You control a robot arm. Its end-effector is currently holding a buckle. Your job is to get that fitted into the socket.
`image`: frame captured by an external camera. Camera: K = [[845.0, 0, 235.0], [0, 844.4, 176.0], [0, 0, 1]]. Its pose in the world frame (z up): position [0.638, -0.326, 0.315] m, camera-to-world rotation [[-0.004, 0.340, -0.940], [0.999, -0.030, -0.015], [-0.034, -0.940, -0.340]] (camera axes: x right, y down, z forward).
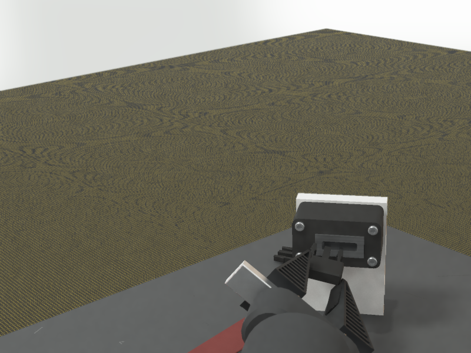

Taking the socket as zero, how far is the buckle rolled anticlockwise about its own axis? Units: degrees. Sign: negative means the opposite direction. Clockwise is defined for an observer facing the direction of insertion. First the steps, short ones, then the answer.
Across its leading end, its midline runs from (313,245) to (342,253)
Matched to the socket, that would run from (312,248) to (342,250)
So it's rolled about 11° clockwise
Answer: -11
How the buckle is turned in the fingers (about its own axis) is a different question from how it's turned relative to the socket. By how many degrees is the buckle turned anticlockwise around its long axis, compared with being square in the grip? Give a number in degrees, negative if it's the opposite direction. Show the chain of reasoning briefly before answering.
Across its leading end, its midline runs from (313,245) to (342,253)
Square in the fingers, that would run from (316,240) to (338,258)
So it's rolled about 29° anticlockwise
Answer: +29
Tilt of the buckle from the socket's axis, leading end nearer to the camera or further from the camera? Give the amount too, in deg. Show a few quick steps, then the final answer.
Leading end at (327,249)
30 mm back along its center line: (322,268)
If it were straight, that would be at (322,268)
The difference has a component of 0.0 px nearer to the camera
At about 1.36 px/mm, that's 0.0 / 1.36 = 0.0 mm
Its back end leans asin(0.0 / 30) = 0° that way
Answer: 0 degrees
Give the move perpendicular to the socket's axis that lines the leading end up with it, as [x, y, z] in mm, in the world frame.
[1.6, 7.6, 1.6]
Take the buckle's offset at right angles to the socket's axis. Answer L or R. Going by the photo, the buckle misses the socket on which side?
L
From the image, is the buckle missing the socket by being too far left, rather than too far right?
Yes
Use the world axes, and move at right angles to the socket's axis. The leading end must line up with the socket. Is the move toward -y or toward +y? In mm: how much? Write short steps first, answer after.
Move to the right ≈ 7.3 mm, along [0.20, 0.95, -0.22]
Move further from the camera ≈ -3.3 mm, along [-0.05, -0.21, -0.98]
y: 7.3 × 0.95 + -3.3 × -0.21 = 7.6 mm
Answer: 7.6 mm +y
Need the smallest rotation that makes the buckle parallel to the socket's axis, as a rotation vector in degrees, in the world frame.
[0, 0, 0]
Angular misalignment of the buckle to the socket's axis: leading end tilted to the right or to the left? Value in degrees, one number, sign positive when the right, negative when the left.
0
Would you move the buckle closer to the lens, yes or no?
Yes
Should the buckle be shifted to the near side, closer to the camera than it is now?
Yes
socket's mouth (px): (339,246)
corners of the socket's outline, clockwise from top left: (321,241), (357,243), (356,251), (321,249)
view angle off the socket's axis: 25 degrees
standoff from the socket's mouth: 2.4 mm
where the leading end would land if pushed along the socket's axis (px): (327,248)
